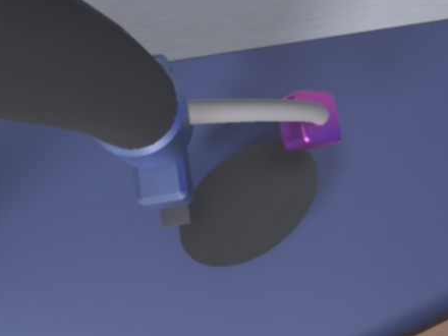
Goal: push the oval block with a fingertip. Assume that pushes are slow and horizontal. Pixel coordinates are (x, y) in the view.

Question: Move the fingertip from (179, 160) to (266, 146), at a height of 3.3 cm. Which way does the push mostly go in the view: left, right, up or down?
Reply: right

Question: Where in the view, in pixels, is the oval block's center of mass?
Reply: (249, 203)

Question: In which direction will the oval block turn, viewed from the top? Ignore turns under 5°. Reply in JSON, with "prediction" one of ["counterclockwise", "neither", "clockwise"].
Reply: {"prediction": "clockwise"}
